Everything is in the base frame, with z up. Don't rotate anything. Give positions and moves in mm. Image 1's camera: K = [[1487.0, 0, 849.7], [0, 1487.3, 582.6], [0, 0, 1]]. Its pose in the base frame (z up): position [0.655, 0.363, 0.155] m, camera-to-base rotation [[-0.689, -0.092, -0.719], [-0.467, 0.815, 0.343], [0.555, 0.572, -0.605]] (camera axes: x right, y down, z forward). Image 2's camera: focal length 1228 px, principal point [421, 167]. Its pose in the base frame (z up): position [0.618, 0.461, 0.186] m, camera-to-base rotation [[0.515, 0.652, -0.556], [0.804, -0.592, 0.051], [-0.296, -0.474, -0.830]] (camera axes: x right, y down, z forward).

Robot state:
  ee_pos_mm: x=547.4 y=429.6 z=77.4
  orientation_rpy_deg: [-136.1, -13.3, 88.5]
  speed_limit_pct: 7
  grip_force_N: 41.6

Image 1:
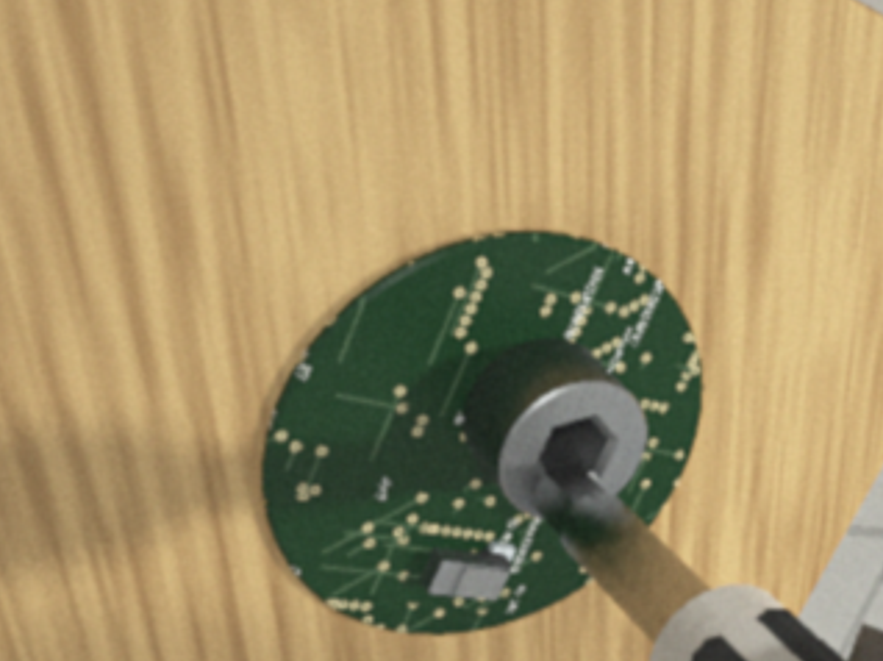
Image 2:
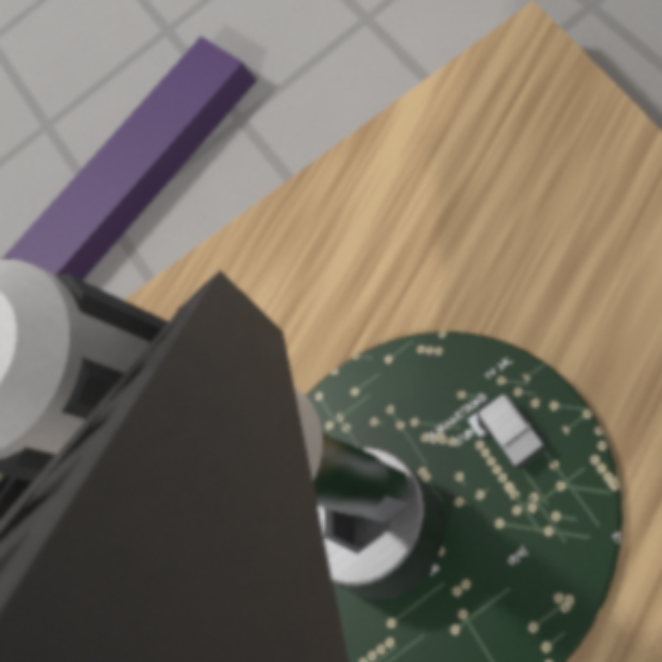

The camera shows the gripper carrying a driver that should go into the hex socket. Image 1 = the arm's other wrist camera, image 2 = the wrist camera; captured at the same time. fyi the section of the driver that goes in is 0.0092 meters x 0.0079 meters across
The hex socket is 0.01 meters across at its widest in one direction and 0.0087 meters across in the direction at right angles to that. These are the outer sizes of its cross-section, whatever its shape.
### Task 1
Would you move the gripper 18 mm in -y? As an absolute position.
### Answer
x=547.4 y=411.6 z=77.4
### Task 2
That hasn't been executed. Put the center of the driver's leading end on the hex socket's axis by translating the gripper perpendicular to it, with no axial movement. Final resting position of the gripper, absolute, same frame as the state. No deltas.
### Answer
x=547.3 y=424.2 z=77.4
